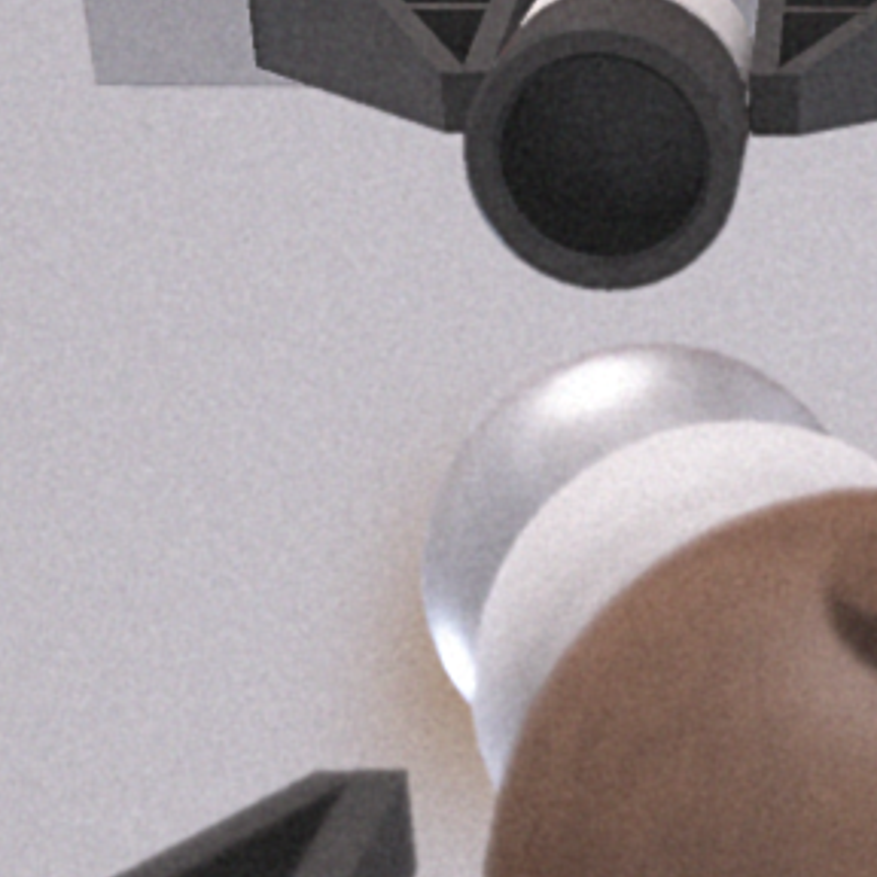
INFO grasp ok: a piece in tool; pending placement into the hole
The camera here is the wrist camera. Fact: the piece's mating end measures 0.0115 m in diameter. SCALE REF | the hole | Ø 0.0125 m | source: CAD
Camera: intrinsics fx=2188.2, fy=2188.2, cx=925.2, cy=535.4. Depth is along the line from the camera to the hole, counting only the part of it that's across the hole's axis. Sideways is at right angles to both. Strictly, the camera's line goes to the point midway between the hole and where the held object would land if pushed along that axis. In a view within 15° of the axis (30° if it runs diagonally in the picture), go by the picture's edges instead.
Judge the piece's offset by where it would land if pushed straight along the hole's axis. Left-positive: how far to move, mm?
4.0 mm

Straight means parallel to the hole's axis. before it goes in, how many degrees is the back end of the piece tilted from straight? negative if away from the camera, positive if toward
+12°

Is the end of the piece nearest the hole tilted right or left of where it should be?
left

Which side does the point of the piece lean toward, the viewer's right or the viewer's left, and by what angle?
The viewer's left, 17°

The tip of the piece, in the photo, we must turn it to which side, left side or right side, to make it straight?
right

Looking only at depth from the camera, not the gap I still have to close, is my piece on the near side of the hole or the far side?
It's on the far side.

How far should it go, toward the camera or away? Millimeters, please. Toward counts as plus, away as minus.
+7.2 mm

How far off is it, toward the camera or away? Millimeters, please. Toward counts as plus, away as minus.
-7.2 mm
